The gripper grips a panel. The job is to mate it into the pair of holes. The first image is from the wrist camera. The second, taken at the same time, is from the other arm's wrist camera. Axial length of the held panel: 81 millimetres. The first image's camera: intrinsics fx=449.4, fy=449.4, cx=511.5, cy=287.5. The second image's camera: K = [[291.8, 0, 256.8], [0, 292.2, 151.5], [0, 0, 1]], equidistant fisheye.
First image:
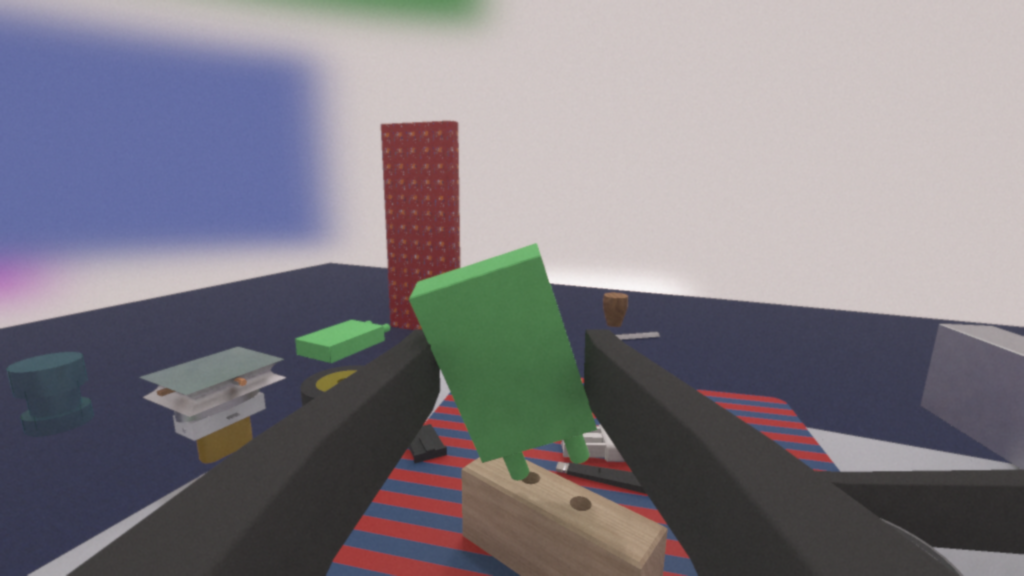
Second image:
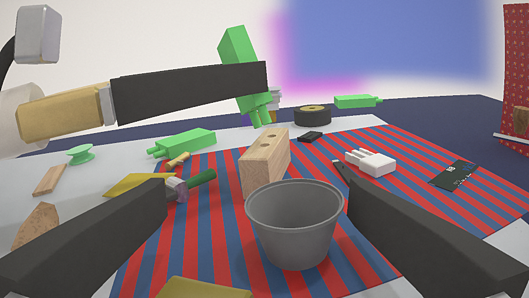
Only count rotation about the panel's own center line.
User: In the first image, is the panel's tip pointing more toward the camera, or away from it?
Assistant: Away

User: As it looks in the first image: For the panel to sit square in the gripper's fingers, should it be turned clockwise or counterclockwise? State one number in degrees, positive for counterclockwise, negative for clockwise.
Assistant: -1.5
